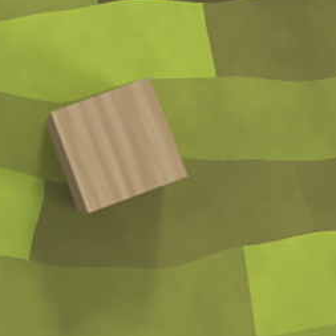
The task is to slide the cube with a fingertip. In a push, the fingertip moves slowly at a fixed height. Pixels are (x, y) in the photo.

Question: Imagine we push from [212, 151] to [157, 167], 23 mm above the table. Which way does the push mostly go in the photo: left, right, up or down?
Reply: left

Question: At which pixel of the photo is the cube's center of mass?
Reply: [111, 146]

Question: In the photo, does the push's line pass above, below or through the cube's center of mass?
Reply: Below it

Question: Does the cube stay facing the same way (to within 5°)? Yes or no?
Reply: No
